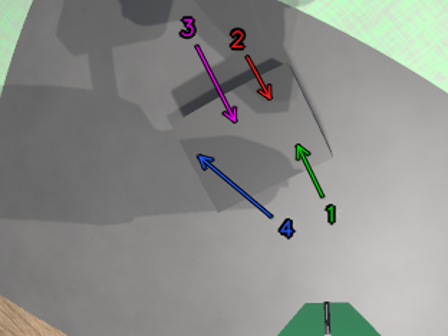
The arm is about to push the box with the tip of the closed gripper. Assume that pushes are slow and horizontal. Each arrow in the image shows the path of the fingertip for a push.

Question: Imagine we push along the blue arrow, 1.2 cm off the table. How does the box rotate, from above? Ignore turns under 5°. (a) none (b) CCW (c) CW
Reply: c
